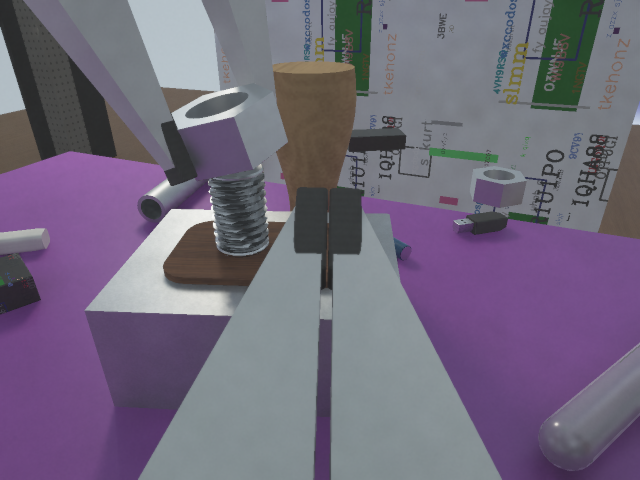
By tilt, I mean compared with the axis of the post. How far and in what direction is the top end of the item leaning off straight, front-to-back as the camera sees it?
4° toward the camera
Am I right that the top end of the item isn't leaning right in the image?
Yes
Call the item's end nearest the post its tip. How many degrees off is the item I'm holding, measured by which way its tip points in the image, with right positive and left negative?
14°
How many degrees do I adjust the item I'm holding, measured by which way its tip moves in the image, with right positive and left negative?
-14°
